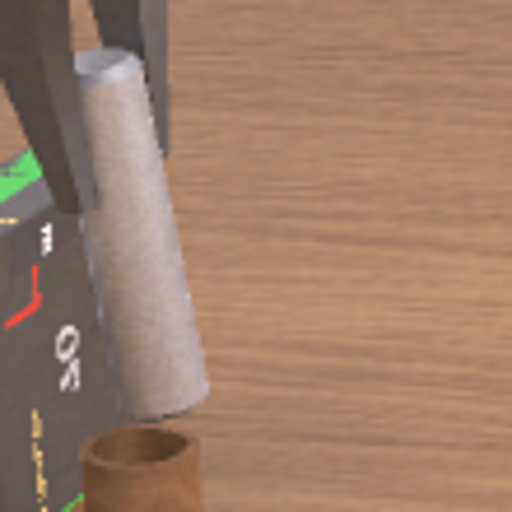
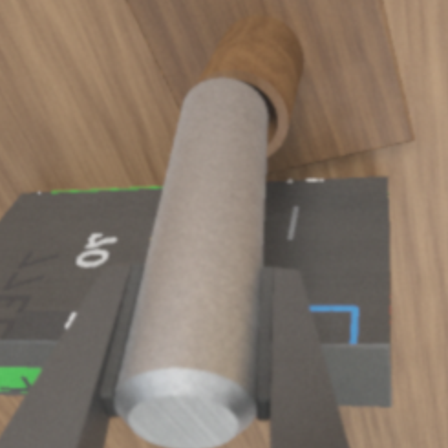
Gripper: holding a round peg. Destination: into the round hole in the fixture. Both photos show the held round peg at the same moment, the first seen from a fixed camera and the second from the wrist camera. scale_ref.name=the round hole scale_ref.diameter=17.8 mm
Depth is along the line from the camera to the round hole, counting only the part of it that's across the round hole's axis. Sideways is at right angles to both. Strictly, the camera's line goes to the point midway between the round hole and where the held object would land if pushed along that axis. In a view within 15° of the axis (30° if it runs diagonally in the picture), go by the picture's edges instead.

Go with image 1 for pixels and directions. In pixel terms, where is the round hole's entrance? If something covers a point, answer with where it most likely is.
(139, 446)
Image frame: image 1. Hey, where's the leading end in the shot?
(166, 405)
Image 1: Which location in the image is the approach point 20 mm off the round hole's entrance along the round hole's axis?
(132, 343)
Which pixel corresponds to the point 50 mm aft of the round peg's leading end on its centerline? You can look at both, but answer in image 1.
(111, 150)
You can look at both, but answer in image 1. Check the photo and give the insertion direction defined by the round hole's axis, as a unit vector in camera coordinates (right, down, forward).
[0.04, 0.92, 0.38]
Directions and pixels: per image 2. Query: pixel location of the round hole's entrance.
(237, 118)
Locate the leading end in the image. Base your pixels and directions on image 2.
(225, 111)
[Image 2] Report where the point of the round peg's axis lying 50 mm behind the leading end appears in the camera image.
(198, 310)
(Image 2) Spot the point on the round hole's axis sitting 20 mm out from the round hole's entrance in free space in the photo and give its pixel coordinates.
(217, 169)
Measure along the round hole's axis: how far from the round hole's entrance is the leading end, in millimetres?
9 mm
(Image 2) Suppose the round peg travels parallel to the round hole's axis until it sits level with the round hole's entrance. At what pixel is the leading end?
(234, 91)
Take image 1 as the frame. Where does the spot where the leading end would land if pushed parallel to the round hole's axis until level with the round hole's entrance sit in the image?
(169, 451)
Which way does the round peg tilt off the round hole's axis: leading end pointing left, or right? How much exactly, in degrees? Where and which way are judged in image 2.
left, 8°
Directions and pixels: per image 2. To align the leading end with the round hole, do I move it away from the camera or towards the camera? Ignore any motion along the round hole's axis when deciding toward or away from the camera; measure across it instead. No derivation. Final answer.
away
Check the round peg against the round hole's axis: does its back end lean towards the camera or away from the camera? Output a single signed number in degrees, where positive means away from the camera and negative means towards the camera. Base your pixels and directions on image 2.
1
